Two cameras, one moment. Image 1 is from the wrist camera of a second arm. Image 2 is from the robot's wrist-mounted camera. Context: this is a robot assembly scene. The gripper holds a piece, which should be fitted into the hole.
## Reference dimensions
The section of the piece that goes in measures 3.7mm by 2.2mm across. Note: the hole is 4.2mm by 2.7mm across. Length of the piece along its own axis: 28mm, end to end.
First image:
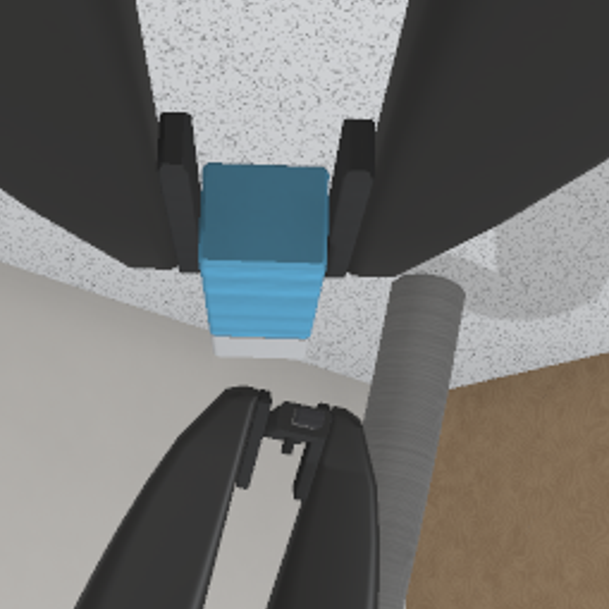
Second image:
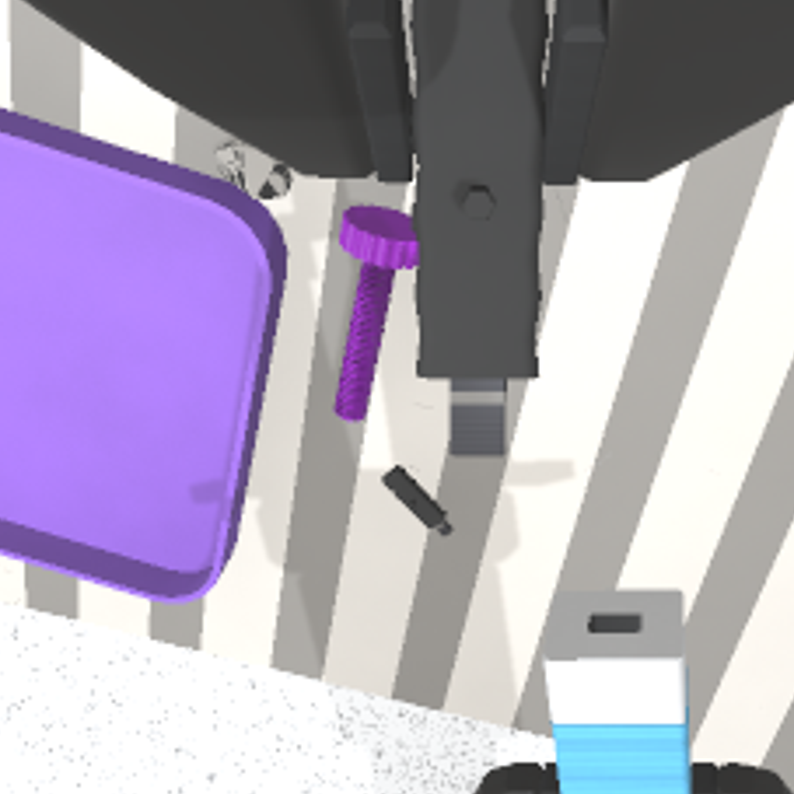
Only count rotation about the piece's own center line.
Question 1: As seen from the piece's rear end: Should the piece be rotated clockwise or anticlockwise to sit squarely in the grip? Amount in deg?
0°

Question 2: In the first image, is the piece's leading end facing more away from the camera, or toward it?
toward
